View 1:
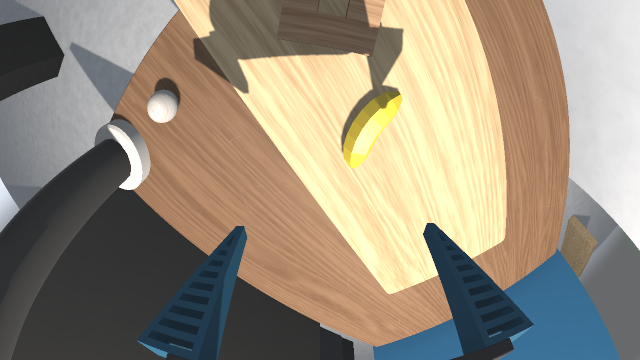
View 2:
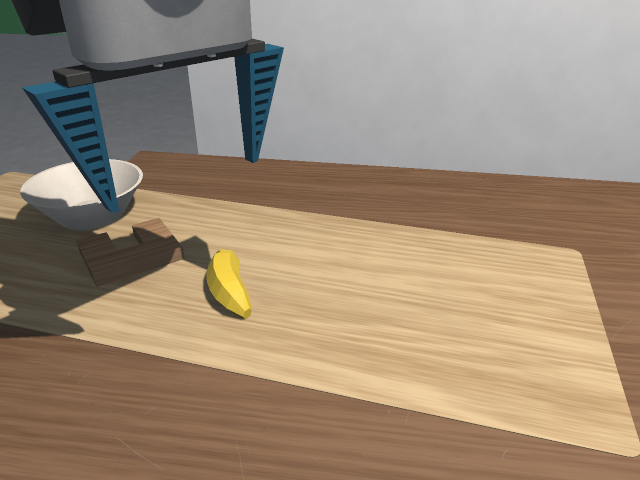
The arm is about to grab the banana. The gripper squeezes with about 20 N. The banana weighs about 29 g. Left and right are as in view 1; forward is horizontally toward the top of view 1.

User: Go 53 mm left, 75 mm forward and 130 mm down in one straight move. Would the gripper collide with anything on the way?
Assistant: Yes.
